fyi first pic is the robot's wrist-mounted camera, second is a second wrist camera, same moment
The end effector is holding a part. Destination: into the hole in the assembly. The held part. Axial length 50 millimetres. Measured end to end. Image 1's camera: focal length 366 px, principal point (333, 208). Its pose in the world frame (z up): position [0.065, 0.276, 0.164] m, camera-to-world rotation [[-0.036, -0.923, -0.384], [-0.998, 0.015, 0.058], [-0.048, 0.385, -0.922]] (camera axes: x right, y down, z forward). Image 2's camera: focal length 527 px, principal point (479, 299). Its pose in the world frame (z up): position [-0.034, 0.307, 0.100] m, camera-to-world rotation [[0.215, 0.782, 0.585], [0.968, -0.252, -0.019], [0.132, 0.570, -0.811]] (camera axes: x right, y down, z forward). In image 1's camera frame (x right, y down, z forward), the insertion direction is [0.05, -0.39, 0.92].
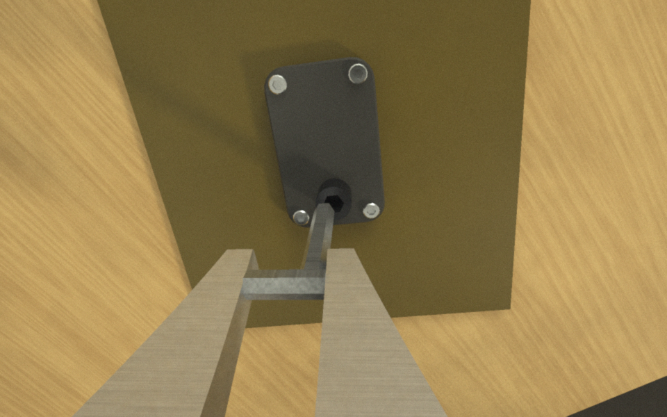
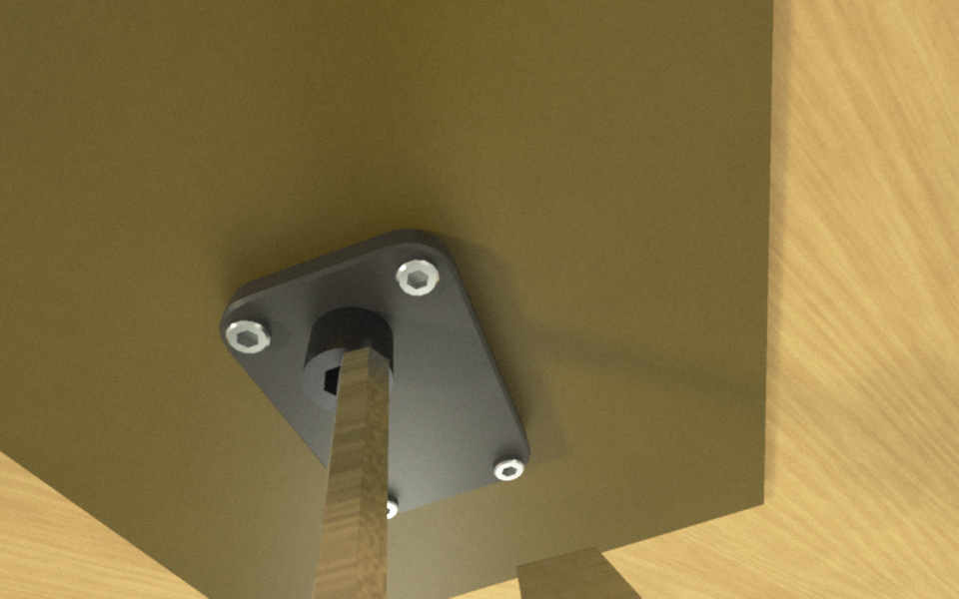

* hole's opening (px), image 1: (333, 204)
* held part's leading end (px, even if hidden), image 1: (324, 211)
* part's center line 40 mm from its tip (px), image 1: (313, 271)
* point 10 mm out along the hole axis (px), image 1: (332, 215)
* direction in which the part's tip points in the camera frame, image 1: [0.05, -0.38, 0.92]
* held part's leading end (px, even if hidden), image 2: (364, 364)
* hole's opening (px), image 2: (348, 382)
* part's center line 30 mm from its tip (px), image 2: (349, 573)
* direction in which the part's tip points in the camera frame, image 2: [-0.13, -0.57, 0.81]
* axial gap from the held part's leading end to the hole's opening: 0.2 mm
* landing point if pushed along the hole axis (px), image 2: (364, 363)
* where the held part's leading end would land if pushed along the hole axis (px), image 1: (324, 211)
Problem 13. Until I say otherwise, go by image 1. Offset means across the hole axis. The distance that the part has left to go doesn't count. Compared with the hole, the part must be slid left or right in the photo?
Right
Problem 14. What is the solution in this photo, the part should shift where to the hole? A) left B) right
B
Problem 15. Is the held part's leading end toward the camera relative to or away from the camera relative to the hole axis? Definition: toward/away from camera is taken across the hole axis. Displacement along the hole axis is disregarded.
away
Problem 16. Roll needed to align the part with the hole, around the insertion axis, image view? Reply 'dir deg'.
ccw 5
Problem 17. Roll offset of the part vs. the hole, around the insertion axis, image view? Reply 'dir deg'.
cw 5
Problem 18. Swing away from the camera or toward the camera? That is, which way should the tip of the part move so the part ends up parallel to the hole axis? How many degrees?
0°
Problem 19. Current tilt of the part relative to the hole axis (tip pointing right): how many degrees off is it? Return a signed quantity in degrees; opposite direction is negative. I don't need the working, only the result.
0
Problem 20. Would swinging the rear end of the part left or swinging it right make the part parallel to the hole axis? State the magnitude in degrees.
0°
